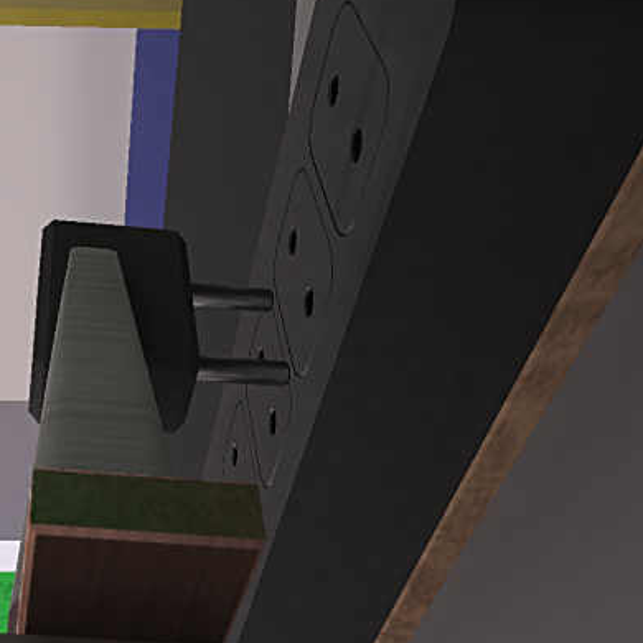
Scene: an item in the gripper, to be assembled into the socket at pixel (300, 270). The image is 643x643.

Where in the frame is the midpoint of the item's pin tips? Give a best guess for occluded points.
[278, 336]
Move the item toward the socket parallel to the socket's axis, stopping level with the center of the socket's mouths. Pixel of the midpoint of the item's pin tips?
[323, 338]
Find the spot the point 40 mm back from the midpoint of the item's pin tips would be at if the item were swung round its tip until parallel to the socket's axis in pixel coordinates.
[52, 324]
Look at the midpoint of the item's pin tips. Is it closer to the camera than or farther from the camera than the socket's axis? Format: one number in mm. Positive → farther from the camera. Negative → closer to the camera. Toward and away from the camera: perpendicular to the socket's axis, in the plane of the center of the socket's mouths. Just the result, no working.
-18.3
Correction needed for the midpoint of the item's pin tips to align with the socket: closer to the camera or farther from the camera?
Farther
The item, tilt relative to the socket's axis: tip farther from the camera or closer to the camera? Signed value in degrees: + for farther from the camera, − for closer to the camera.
1
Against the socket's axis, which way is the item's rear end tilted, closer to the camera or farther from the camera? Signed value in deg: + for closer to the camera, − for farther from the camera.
1
